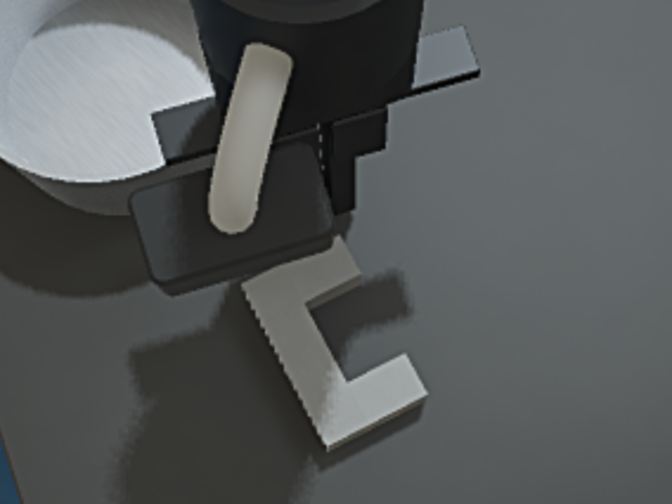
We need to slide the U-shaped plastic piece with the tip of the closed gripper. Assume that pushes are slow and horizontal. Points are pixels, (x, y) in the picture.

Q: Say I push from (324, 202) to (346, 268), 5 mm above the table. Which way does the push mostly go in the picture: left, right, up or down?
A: down

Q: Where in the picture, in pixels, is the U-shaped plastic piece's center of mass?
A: (325, 347)

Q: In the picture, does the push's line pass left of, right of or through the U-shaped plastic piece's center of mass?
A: Right of it

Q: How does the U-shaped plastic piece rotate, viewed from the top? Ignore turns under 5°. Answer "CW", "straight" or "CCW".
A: CW
